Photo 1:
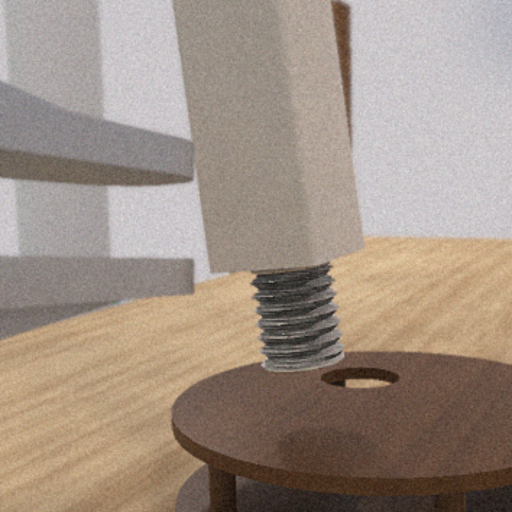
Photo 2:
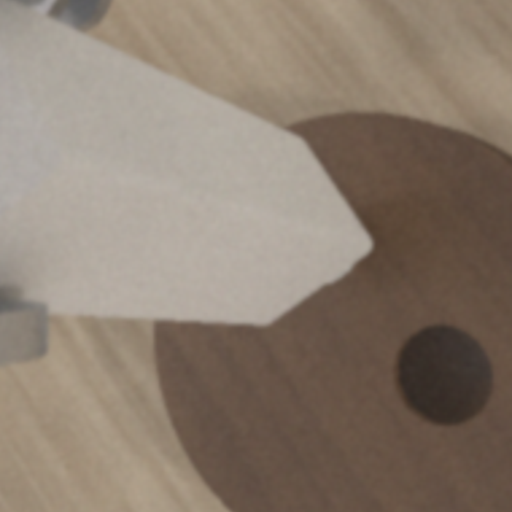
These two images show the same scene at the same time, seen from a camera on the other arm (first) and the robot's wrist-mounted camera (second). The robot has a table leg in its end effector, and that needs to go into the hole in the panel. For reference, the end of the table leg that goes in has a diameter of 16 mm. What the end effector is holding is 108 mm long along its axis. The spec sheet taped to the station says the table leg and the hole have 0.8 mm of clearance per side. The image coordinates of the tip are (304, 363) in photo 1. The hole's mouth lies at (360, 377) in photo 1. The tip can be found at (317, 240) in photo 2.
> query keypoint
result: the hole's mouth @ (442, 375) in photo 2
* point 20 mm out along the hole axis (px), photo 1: (359, 288)
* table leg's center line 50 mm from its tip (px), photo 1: (266, 93)
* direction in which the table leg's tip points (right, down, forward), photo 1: [0.13, 0.98, 0.11]
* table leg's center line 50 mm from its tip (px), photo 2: (201, 210)
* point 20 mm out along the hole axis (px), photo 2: (408, 392)
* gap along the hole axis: 10.4 mm
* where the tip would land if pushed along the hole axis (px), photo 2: (338, 239)
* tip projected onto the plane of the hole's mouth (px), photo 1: (304, 416)

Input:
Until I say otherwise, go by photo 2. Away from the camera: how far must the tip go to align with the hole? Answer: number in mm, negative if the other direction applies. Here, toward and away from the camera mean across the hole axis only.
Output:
-12.2

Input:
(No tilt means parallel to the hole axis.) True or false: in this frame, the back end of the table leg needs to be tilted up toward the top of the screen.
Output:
False

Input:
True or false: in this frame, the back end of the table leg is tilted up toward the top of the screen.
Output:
True

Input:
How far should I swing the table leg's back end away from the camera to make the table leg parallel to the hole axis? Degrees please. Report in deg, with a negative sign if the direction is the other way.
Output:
5.1

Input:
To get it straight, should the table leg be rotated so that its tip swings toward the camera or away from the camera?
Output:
Toward the camera

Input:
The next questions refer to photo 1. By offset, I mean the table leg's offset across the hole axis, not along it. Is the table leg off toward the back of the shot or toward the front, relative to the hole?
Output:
Toward the front

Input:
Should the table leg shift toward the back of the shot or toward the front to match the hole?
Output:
Toward the back

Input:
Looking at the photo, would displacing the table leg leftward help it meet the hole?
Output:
No

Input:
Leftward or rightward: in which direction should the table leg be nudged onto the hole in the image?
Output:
Rightward
